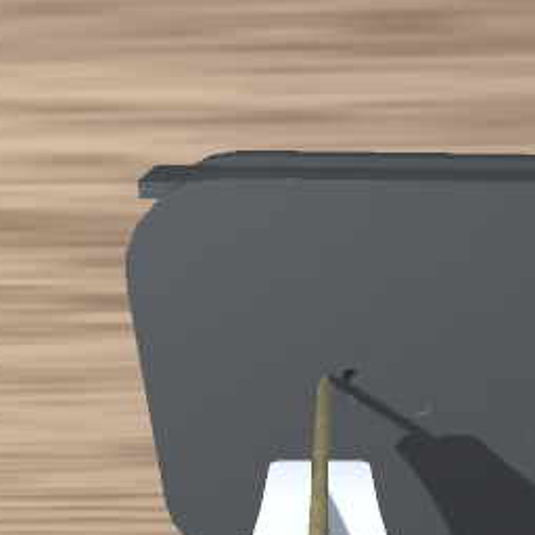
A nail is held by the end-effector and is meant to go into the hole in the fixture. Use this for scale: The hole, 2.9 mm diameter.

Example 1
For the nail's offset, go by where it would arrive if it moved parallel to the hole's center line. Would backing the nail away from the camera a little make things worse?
No
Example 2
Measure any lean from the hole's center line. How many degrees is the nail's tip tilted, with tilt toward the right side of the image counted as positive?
2°
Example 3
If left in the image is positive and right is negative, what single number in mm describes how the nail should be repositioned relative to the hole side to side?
-5 mm
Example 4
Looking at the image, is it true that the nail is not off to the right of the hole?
Yes
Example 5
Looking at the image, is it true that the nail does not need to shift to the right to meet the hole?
No
